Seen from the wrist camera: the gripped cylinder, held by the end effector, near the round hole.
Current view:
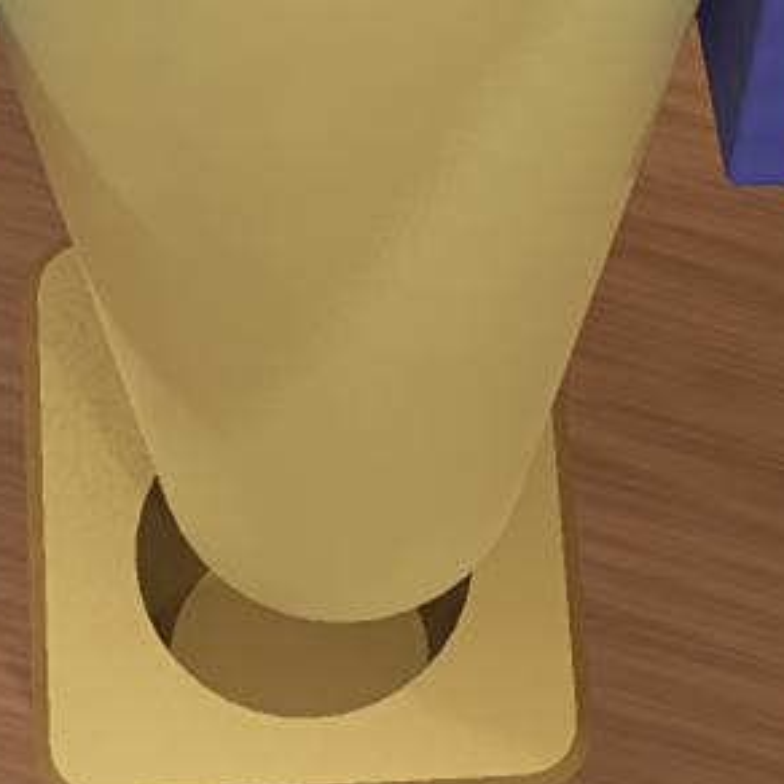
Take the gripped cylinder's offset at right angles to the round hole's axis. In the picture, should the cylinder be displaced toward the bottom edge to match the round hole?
Yes
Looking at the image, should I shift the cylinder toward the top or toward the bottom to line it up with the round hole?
Shift it toward the bottom of the image.
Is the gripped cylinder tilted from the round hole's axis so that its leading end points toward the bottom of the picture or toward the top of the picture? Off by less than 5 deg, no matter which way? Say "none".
none
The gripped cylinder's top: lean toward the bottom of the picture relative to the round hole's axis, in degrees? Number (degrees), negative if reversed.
1
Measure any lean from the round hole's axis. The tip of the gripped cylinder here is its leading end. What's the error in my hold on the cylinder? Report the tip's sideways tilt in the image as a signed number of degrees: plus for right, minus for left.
2°
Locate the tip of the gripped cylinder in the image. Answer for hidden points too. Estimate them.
(342, 448)
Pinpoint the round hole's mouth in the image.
(304, 551)
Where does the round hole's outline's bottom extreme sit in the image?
(303, 718)
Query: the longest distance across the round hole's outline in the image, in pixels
338
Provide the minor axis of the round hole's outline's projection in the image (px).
326
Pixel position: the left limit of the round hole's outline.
(135, 550)
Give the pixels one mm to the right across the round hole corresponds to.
12.6
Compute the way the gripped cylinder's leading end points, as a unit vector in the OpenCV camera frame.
[0.00, 0.17, 0.98]
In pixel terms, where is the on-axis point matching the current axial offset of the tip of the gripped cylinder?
(307, 489)
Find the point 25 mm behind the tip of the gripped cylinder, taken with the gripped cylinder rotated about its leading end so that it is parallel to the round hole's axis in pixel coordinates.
(355, 321)
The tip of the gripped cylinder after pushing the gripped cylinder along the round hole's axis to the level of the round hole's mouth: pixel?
(335, 514)
